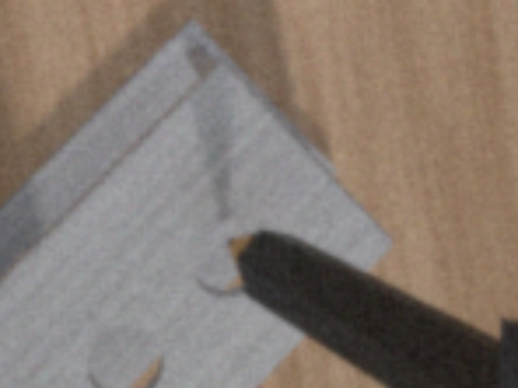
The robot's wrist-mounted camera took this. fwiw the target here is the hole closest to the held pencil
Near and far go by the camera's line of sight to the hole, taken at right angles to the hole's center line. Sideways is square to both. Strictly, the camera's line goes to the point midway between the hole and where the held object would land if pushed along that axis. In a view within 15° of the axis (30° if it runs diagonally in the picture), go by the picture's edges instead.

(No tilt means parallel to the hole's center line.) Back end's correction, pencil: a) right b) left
b
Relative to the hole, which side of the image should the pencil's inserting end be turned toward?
Right
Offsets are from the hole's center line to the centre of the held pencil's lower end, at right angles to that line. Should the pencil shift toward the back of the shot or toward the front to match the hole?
Toward the back
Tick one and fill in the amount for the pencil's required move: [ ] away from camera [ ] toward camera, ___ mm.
Away from camera, 2 mm
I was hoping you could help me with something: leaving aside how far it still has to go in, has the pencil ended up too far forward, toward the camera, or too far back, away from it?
forward
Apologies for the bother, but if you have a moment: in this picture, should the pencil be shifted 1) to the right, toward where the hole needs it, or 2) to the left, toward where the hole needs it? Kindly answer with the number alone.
2
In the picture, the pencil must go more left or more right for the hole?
More left
